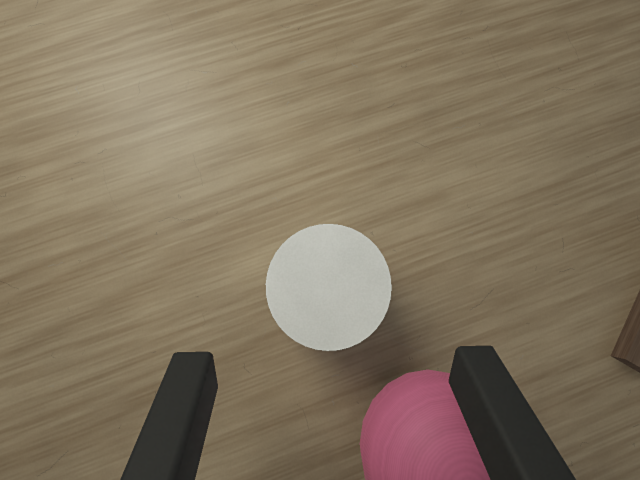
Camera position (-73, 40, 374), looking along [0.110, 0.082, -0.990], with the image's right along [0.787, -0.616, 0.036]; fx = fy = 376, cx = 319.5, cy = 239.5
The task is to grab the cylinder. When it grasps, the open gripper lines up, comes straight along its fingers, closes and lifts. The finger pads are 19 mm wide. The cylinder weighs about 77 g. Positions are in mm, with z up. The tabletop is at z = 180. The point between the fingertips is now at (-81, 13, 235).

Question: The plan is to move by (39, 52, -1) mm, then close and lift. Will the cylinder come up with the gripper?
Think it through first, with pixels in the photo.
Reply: Open fingertips: (219, 191) and (437, 190)
Their height above the table: 54 mm
Way in: clear.
Between the pads: nothing. They close 9 mm to the side of it.
Answer: No.
